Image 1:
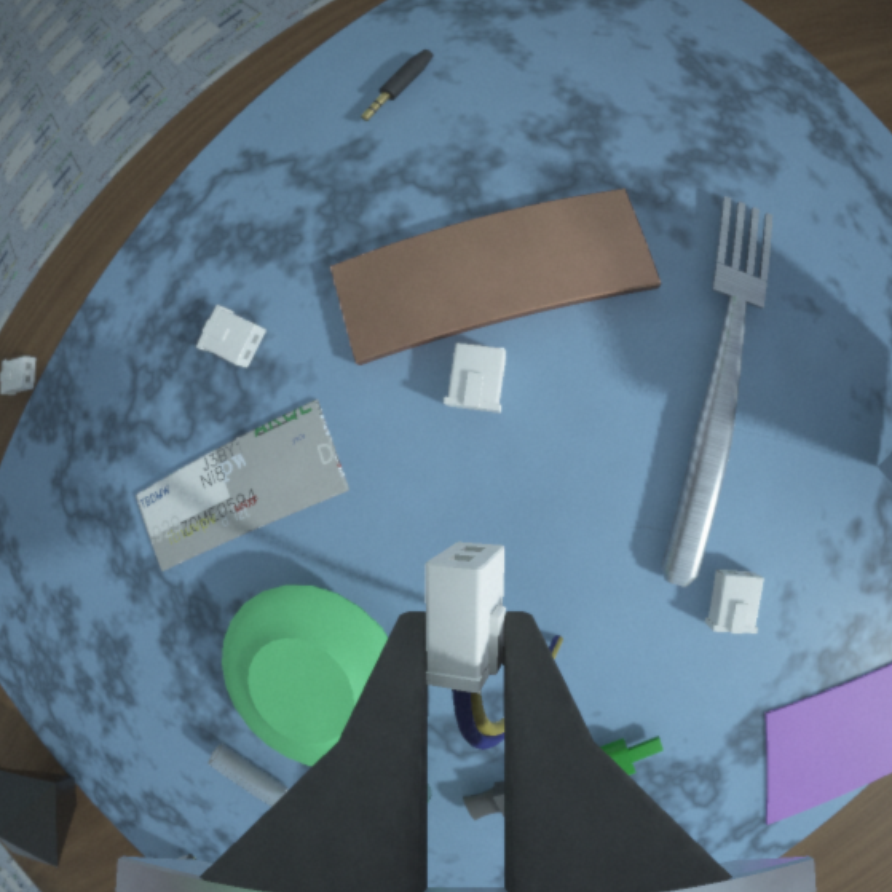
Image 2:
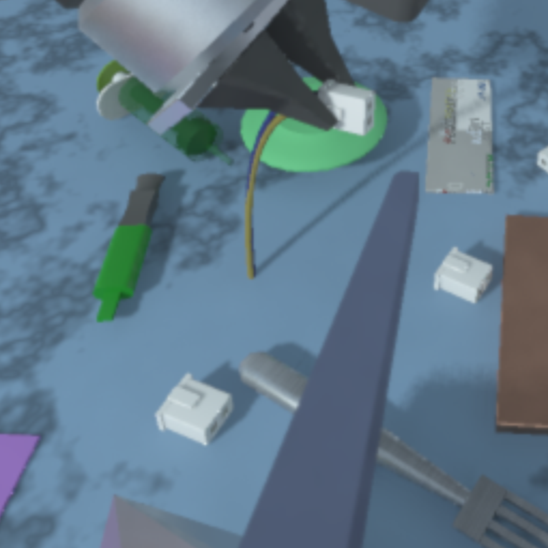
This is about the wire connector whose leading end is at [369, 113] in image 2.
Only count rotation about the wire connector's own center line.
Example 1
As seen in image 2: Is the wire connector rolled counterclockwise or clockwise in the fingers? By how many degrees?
Clockwise, 17 degrees
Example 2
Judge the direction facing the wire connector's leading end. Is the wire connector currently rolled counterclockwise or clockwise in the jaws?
Clockwise
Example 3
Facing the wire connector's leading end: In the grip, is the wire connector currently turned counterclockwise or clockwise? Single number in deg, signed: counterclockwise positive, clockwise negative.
-17
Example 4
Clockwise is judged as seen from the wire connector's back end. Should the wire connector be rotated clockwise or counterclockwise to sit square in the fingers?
Clockwise
